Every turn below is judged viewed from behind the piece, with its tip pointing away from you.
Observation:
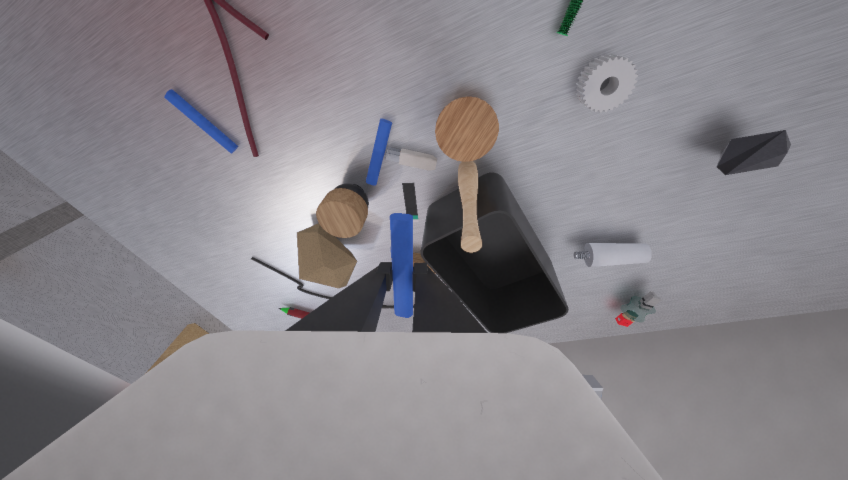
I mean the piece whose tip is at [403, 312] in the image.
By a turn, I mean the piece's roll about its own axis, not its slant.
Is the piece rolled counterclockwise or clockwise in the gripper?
clockwise
